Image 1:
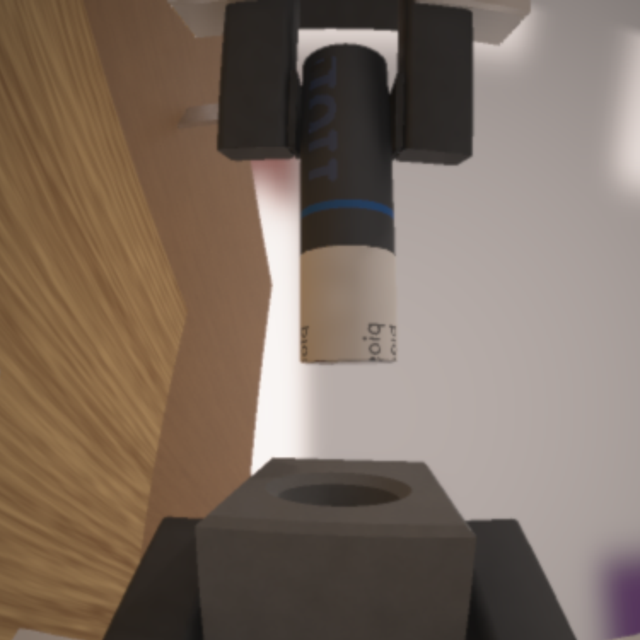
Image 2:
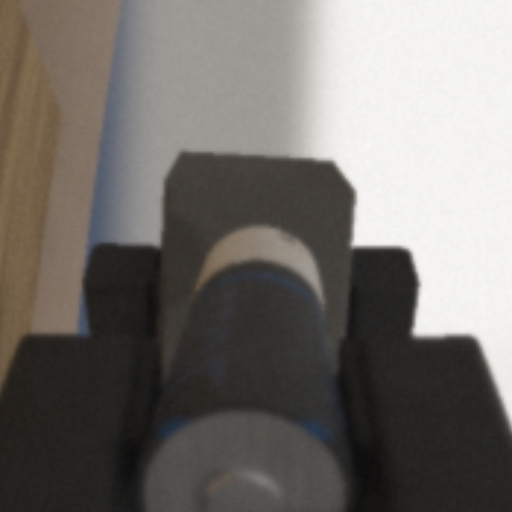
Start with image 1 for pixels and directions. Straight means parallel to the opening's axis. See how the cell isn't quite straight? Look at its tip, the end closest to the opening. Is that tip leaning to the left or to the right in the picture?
Right

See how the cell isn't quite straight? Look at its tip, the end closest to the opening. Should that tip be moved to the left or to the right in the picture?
Left

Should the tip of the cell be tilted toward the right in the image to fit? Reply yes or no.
no

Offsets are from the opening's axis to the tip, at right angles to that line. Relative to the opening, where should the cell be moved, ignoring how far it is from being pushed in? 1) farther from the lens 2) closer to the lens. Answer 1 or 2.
2

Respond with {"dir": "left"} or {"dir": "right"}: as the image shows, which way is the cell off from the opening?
{"dir": "right"}

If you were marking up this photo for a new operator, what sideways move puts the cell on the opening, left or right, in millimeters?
Left, 1.2 mm

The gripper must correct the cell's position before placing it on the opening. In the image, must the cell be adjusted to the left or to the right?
To the left
